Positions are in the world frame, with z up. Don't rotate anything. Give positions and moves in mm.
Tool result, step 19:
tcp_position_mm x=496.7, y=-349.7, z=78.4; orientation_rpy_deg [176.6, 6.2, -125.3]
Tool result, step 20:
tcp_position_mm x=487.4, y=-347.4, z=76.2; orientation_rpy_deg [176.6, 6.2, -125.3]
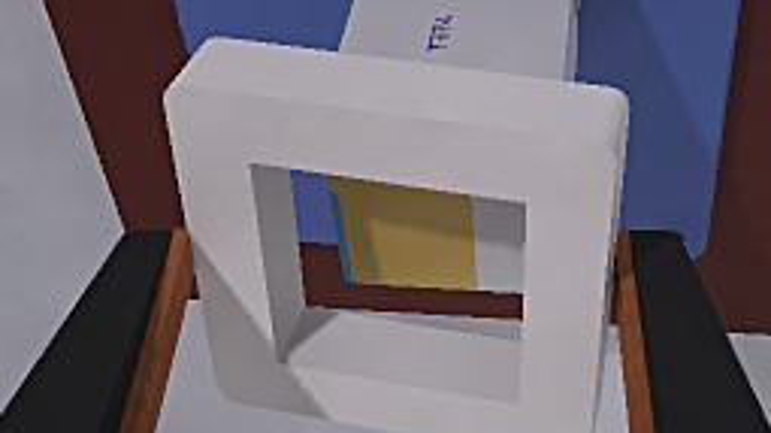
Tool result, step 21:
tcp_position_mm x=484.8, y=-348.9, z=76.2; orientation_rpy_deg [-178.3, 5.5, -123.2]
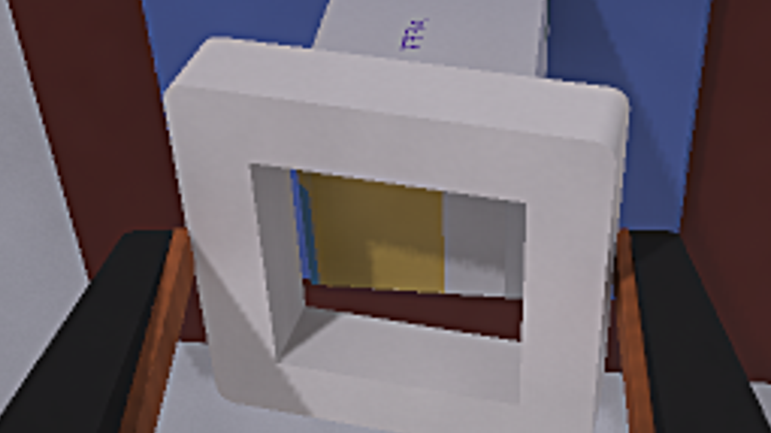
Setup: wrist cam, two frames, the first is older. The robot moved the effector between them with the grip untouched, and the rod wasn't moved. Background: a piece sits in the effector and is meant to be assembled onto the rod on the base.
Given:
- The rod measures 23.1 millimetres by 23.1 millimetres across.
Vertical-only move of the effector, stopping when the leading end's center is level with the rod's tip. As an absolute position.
x=484.8, y=-348.9, z=71.7
